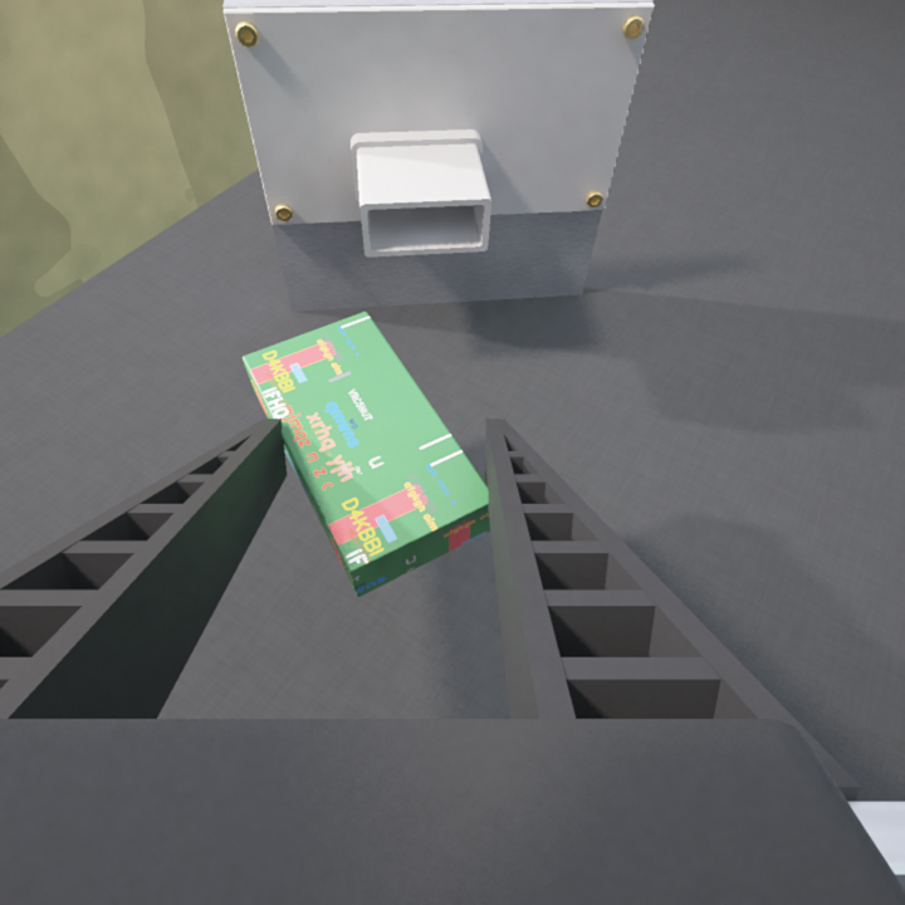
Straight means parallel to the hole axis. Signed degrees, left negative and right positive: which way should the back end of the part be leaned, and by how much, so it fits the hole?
-23°

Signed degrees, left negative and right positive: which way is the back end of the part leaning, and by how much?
+23°

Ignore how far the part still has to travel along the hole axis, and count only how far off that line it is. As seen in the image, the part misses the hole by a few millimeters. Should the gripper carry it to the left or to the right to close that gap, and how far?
To the right, 36.3 mm

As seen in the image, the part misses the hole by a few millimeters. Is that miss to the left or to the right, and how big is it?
To the left, 36.3 mm

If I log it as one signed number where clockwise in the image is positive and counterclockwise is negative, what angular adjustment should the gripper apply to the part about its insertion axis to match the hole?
2°

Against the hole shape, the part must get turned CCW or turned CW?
CW

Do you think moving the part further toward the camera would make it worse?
No

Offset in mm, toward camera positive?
-5.4 mm

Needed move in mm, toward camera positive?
5.4 mm
